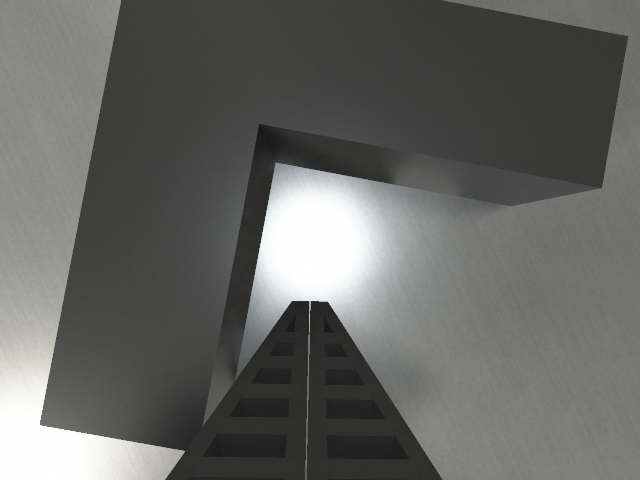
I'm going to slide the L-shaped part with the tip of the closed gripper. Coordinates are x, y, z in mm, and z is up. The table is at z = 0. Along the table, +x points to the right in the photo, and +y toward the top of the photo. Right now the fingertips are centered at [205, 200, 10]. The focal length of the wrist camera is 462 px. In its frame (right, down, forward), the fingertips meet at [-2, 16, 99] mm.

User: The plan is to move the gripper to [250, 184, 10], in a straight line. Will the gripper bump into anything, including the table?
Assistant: No

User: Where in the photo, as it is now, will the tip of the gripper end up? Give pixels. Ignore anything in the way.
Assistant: [515, 389]

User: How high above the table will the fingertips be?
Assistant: 10 mm

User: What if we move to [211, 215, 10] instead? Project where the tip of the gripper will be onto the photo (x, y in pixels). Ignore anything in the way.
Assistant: [336, 243]
